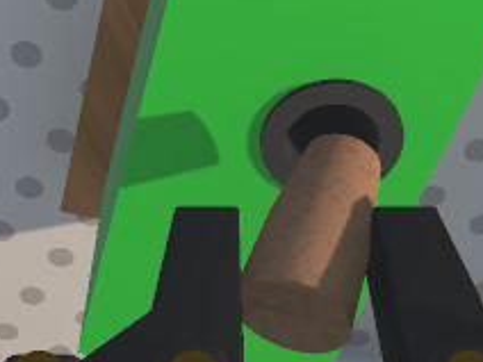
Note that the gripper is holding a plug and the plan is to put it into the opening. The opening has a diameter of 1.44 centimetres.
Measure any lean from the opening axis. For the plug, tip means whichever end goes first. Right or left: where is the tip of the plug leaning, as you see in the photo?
right

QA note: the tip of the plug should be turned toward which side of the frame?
Left

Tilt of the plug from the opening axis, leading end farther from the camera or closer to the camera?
Closer

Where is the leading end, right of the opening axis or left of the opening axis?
Right

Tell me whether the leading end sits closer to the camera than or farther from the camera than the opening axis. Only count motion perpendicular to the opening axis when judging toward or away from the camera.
Closer

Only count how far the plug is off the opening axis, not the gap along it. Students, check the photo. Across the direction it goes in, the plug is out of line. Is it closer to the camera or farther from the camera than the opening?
Closer
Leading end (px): [342, 161]
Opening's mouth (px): [332, 143]
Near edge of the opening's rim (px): [324, 105]
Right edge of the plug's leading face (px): [380, 164]
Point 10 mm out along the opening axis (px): [339, 185]
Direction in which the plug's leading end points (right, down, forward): [0.33, -0.67, 0.66]
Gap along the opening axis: 0.0096 m
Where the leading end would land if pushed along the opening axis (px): [335, 122]
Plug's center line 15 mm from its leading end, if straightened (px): [357, 234]
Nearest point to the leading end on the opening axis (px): [339, 183]
